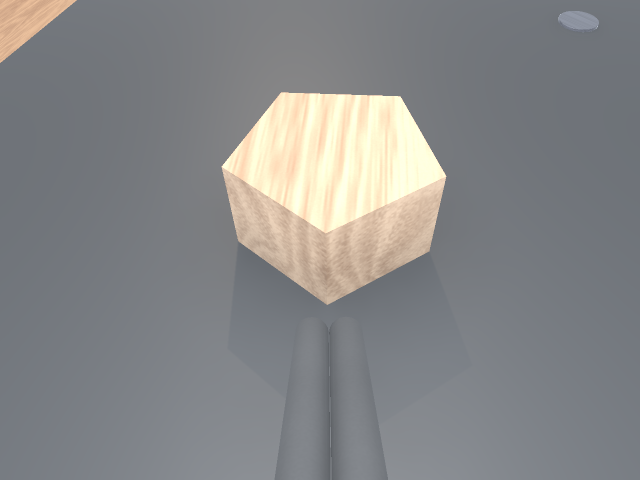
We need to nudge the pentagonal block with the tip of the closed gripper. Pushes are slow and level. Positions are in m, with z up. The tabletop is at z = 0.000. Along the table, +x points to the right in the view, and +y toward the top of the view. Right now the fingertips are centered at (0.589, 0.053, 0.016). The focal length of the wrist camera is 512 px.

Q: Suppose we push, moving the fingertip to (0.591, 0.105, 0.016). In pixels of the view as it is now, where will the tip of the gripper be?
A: (332, 225)

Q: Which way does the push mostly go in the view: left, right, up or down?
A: up

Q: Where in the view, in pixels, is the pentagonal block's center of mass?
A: (334, 188)

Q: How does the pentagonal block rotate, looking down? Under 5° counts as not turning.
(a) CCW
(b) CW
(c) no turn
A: c

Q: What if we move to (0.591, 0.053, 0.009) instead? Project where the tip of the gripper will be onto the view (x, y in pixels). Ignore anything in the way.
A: (333, 353)
